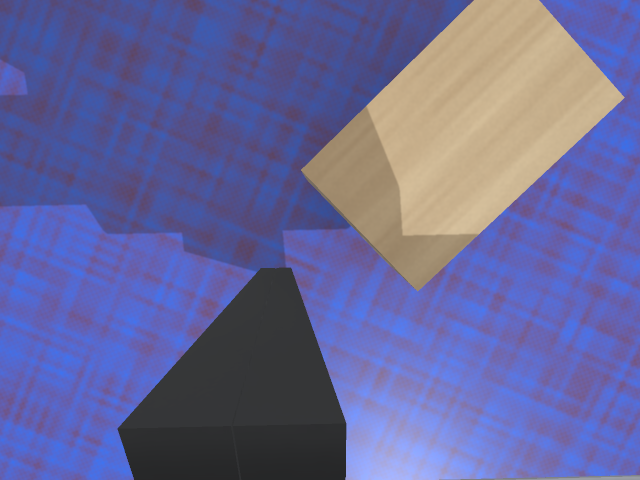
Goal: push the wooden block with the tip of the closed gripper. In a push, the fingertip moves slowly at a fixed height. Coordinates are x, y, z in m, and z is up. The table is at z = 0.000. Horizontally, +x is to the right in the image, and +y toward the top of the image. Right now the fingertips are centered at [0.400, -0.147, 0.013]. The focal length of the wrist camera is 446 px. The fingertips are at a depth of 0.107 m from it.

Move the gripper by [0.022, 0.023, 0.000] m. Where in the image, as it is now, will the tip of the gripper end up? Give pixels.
[370, 193]

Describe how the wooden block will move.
It slides along with almost no turn.
